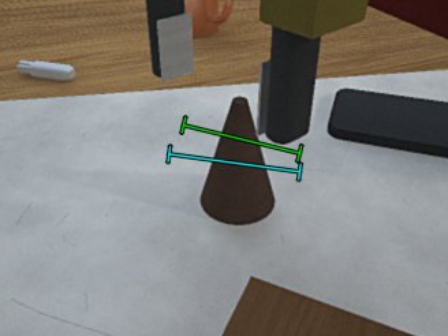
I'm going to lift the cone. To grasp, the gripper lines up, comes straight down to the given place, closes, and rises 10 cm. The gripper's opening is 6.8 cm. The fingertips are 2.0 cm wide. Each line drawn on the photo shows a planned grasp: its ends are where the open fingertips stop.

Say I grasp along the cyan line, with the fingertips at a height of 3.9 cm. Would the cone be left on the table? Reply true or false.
true
